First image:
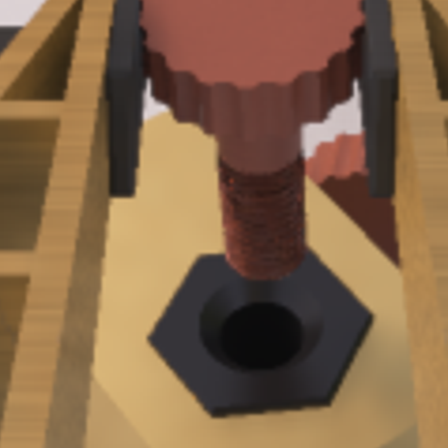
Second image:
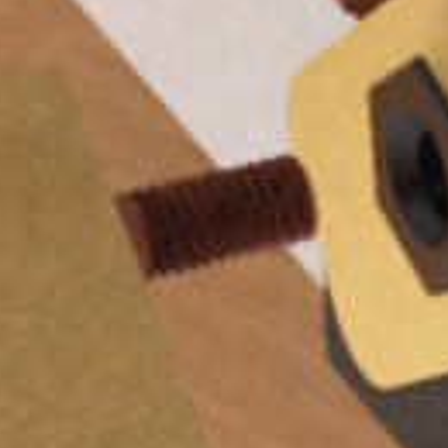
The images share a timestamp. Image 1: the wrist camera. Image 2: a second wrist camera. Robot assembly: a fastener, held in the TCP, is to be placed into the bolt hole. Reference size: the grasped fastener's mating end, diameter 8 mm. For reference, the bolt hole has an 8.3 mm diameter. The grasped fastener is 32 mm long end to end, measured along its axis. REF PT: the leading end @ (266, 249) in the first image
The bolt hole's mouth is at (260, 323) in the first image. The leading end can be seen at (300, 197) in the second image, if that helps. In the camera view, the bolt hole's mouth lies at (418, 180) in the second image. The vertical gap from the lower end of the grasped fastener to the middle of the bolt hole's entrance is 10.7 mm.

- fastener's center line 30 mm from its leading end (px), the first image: (251, 21)
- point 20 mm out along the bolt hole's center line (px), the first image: (251, 187)
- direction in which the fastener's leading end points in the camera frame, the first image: [0.04, 0.76, 0.65]
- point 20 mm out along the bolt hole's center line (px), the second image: (199, 233)
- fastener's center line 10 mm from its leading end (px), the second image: (188, 223)
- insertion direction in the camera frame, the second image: [0.95, -0.21, 0.23]
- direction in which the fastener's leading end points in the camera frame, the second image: [0.95, -0.21, 0.23]
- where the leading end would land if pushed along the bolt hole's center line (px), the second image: (416, 169)
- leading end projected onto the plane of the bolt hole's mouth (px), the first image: (270, 320)
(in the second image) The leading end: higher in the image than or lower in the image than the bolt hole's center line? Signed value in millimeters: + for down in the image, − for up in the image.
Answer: -1.0
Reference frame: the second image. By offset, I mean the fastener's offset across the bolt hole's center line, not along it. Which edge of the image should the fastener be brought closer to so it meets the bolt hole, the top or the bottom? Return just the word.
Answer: bottom
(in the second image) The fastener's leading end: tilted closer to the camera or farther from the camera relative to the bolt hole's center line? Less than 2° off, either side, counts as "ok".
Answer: ok
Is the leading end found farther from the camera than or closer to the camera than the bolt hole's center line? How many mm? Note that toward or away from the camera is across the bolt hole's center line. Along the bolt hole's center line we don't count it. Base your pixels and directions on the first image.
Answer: farther, 0.3 mm
